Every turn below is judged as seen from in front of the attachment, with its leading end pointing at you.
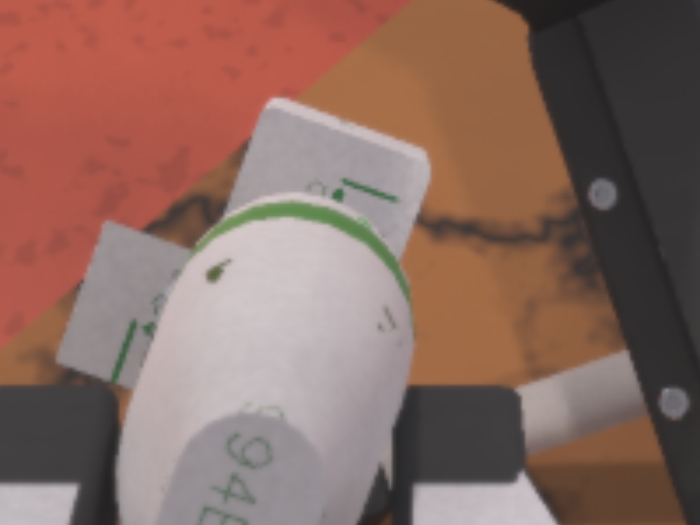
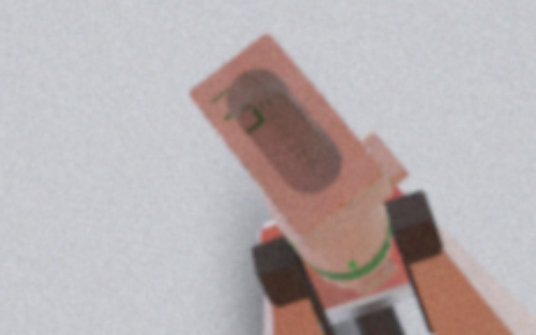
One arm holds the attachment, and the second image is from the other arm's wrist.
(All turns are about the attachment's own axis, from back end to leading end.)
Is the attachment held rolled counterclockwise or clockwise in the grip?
counterclockwise
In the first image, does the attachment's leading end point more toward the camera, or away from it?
away
